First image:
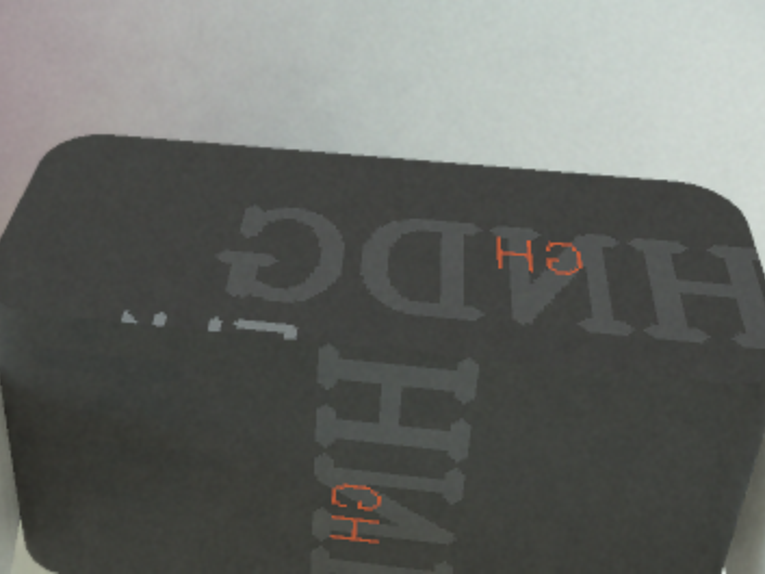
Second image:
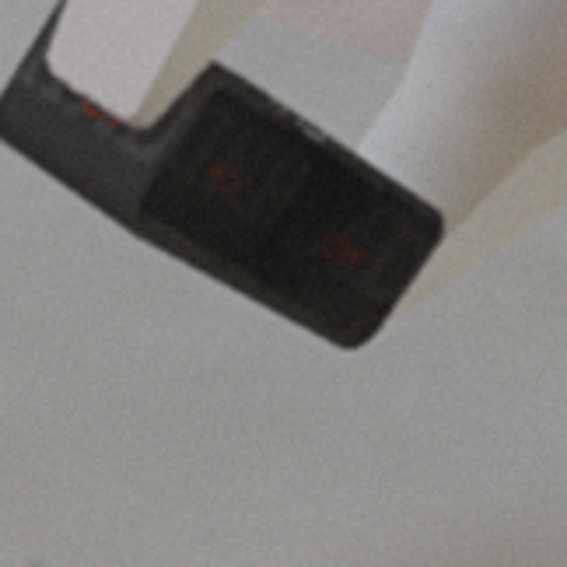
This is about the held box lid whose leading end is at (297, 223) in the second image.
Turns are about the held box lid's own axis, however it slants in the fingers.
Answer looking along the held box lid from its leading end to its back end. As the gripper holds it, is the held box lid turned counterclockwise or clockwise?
counterclockwise
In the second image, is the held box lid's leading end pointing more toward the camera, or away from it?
toward
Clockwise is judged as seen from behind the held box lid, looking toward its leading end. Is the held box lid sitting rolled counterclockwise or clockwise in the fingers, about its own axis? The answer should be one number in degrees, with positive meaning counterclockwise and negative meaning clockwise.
-8.2
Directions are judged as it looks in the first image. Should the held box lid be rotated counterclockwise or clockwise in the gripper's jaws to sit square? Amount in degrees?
counterclockwise, 8.2 degrees
